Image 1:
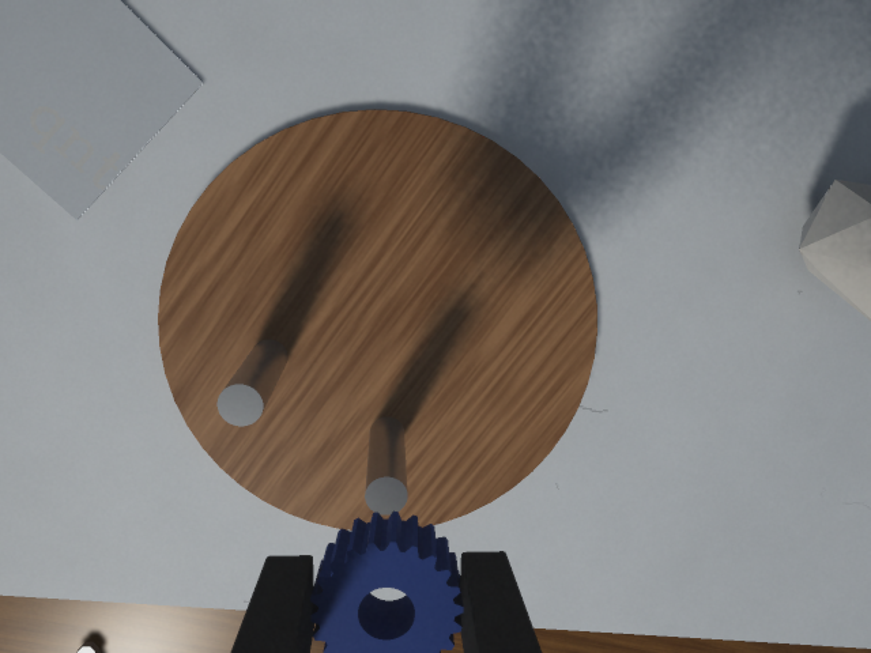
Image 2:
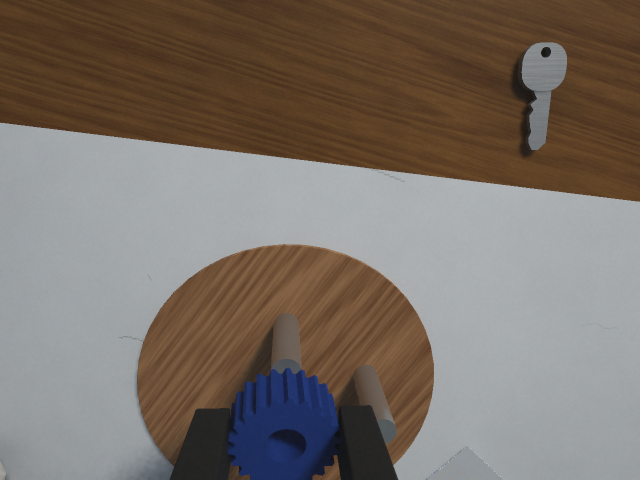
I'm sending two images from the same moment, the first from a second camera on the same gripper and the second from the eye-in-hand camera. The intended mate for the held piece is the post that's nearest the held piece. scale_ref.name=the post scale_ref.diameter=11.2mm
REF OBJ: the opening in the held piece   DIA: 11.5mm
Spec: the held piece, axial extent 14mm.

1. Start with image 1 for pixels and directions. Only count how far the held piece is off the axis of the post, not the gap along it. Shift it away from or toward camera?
Toward
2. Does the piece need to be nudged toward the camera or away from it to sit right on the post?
Toward it
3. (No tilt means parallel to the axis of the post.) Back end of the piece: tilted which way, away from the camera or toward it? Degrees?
Toward the camera, 5°
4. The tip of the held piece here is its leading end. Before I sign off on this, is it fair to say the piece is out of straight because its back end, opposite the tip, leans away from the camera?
No
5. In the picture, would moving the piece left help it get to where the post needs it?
Yes
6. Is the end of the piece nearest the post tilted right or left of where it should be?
right
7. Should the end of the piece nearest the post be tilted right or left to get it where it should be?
left
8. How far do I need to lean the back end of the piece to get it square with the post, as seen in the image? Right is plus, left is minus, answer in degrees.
2°
